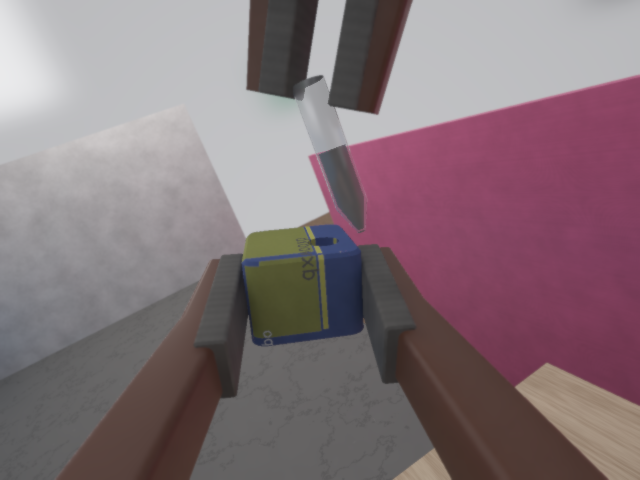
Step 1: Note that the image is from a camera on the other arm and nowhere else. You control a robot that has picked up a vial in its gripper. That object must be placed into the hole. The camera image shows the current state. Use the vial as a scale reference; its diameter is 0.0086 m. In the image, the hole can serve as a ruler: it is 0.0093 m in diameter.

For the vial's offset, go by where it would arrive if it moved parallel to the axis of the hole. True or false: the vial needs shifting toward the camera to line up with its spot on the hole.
False
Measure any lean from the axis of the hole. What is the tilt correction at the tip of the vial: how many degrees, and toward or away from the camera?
4° away from the camera
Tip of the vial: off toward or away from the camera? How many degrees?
Toward, 4°
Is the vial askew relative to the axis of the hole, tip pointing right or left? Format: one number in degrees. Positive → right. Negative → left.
+17
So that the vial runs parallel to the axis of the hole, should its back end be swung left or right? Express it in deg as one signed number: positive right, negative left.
+17
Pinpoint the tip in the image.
(361, 231)
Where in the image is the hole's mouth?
(323, 241)
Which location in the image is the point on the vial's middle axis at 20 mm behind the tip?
(335, 159)
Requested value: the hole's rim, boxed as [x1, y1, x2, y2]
[307, 237, 338, 246]
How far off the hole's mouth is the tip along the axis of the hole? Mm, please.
4.6 mm
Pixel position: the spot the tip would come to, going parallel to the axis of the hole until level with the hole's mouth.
(362, 248)
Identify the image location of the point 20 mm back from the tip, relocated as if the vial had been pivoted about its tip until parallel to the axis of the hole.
(358, 154)
